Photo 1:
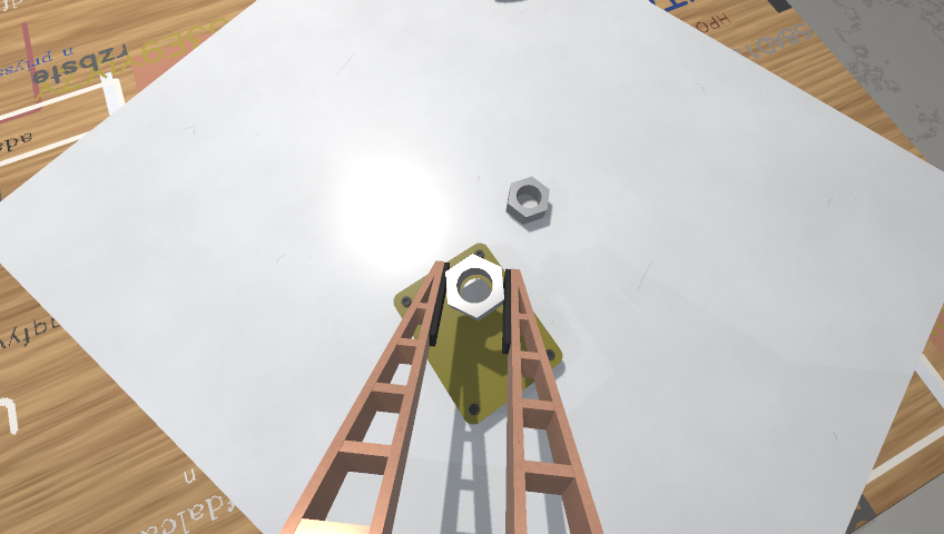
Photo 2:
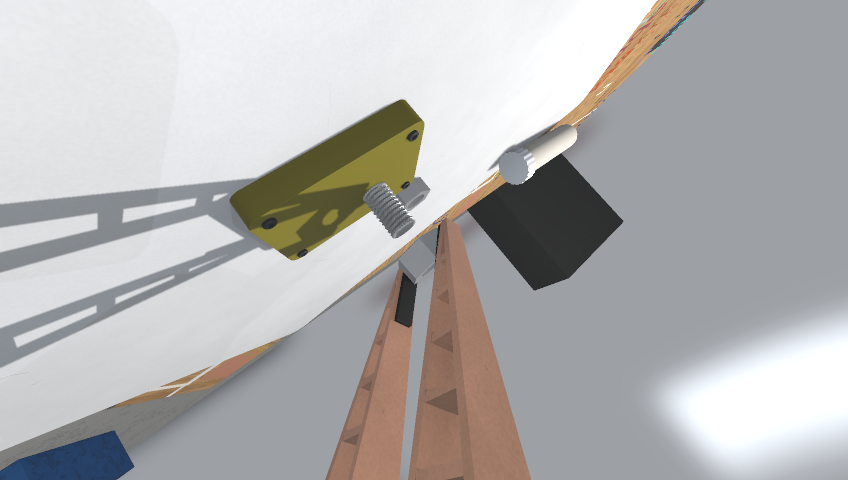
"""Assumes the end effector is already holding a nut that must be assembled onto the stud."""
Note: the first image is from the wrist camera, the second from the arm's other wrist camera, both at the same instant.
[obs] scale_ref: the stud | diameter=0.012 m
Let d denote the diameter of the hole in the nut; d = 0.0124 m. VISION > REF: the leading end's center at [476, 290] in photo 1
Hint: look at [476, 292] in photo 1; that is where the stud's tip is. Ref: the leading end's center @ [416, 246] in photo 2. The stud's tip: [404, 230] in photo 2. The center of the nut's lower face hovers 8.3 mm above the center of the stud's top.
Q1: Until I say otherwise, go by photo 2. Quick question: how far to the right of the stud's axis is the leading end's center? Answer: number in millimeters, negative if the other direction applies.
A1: 0

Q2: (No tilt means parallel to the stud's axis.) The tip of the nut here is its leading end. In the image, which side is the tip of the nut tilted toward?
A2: Left
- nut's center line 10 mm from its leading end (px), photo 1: [474, 285]
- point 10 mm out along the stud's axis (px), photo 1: [476, 288]
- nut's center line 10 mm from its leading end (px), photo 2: [433, 265]
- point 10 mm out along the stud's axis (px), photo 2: [420, 249]
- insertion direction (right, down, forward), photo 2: [-0.62, -0.77, 0.14]
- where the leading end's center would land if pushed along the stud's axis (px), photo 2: [403, 230]
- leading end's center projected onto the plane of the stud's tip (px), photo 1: [476, 294]

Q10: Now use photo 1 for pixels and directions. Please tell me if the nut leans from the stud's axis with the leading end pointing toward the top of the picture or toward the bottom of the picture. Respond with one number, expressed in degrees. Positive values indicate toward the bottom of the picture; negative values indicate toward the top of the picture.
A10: 1
